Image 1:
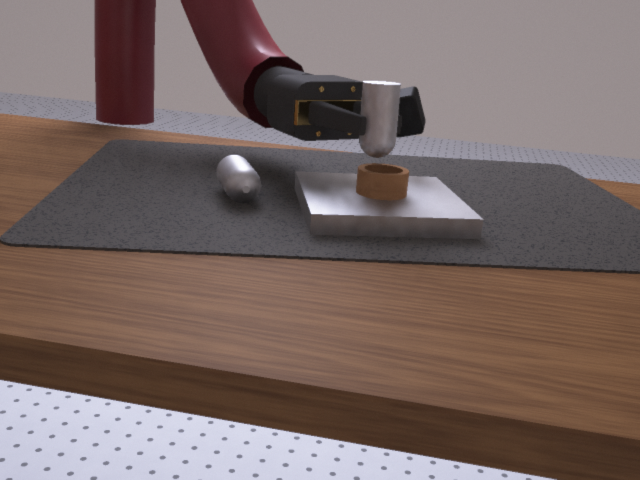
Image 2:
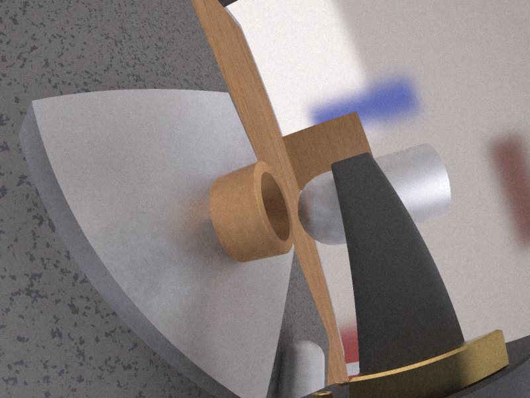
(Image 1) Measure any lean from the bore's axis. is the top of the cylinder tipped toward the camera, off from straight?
no
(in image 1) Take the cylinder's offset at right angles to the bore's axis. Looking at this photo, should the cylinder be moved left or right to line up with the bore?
It should be moved right.
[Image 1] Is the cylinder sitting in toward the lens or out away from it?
out
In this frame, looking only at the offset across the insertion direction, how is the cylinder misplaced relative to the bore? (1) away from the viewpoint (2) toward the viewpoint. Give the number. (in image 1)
1
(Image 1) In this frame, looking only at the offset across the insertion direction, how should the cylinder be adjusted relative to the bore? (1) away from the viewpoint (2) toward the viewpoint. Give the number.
2
